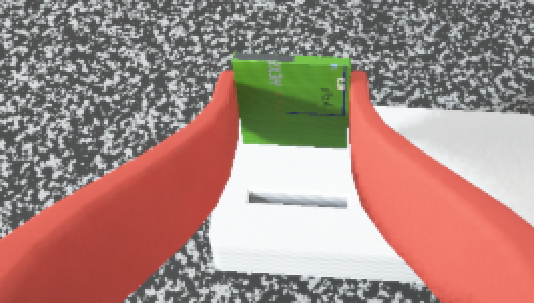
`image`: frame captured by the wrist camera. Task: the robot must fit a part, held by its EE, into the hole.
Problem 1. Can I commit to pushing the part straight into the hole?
Yes. It's lined up and straight, so push it straight in.

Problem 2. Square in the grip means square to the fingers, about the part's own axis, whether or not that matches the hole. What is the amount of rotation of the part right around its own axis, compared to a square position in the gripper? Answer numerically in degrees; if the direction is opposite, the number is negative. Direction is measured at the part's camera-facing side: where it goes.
-3.5

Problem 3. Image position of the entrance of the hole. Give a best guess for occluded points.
x=298, y=198

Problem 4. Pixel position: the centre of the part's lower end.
x=295, y=143

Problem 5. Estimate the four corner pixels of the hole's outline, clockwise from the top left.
x=249, y=189, x=348, y=195, x=348, y=206, x=248, y=200

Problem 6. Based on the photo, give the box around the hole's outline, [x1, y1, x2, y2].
[248, 189, 348, 206]

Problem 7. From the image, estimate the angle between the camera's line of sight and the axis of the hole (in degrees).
27.6°

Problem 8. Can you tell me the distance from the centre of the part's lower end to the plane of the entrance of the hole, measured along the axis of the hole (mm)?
26 mm

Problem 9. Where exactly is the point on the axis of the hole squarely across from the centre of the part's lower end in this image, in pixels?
x=296, y=143

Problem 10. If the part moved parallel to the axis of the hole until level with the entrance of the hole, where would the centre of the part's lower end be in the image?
x=297, y=197
